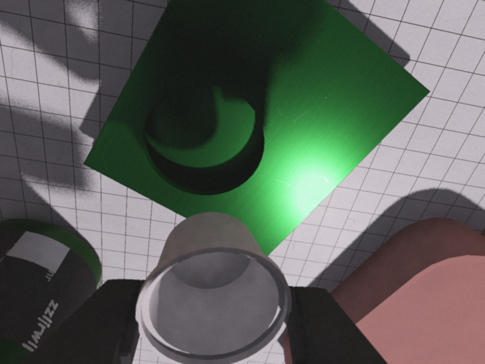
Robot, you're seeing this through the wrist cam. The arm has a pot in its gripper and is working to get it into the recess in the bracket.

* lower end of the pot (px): (210, 252)
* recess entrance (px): (203, 144)
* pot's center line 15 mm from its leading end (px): (213, 288)
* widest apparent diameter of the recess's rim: 122 px
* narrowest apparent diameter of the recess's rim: 110 px
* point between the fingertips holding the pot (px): (218, 288)
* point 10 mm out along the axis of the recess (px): (201, 158)
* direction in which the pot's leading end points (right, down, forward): [-0.13, -0.37, 0.92]
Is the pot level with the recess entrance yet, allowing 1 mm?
no
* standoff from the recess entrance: 2.8 cm
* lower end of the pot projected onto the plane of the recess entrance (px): (215, 197)
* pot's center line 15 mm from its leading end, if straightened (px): (206, 295)
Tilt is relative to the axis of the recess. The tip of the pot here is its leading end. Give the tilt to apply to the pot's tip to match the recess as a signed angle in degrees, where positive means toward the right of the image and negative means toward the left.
+5.8°
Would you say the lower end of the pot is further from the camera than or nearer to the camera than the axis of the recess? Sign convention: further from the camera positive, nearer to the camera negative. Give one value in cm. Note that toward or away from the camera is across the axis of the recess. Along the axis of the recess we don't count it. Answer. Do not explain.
+2.0
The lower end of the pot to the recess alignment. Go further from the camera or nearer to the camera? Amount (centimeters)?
nearer, 2.0 cm
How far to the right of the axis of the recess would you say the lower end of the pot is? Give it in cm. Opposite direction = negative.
+0.6
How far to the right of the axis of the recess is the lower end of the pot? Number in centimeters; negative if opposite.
+0.6
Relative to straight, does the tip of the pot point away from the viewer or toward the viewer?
away
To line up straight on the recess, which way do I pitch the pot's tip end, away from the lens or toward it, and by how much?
Toward the lens, 9.5°
